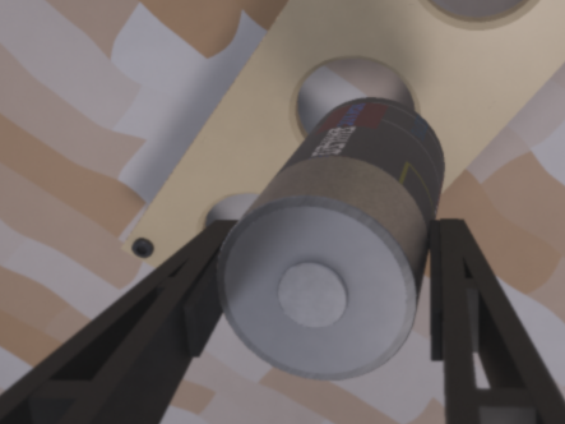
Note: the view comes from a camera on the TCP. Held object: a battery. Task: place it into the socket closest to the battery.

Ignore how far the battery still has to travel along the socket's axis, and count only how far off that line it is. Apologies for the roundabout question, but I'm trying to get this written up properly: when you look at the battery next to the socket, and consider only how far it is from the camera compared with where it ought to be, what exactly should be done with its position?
Move it farther from the camera
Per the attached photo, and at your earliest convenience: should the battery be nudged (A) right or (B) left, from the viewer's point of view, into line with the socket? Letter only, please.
B
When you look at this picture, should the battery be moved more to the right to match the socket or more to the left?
left
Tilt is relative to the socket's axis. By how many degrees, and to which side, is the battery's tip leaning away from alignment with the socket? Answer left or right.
7 degrees, right
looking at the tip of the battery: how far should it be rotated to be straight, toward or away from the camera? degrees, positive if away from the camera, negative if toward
-10°
